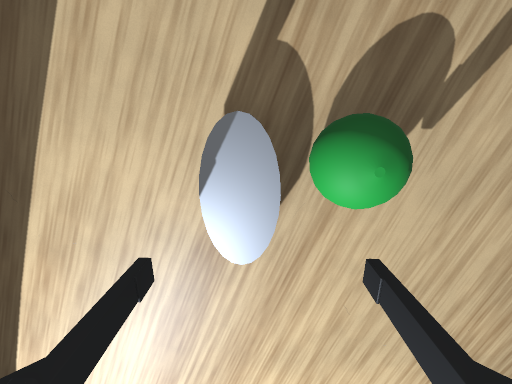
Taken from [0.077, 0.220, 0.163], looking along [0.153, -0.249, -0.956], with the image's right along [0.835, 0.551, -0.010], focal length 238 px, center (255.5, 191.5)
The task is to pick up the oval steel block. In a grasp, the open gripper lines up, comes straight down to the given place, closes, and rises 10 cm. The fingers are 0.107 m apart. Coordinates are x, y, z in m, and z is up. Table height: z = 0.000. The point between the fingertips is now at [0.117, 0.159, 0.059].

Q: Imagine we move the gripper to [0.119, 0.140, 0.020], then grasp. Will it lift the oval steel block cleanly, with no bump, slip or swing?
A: No

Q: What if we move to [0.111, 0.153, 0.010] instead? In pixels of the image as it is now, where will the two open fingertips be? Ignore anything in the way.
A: [171, 229] and [322, 229]

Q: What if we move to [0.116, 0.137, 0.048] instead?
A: [142, 283] and [329, 284]

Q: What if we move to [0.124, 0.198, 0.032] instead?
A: [213, 199] and [398, 199]

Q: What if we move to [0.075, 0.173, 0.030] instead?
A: [121, 186] and [304, 187]
